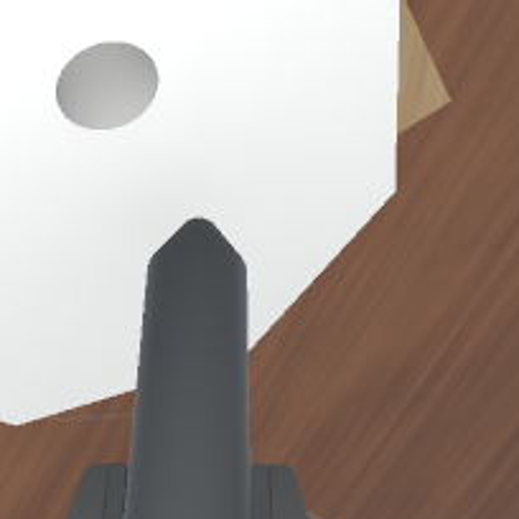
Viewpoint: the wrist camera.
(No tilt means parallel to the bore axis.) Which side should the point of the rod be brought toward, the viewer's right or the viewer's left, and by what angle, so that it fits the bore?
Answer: The viewer's left, 18.0°
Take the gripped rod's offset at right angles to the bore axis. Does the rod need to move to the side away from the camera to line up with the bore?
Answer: No
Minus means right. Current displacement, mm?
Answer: -3 mm
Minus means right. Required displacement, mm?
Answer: 3 mm
